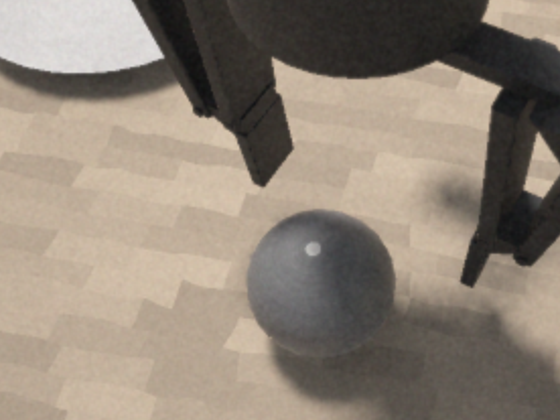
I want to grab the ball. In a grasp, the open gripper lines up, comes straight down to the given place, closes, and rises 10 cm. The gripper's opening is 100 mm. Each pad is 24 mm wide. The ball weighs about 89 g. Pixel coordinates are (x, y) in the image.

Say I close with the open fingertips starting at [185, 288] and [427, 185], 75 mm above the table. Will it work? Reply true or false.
false
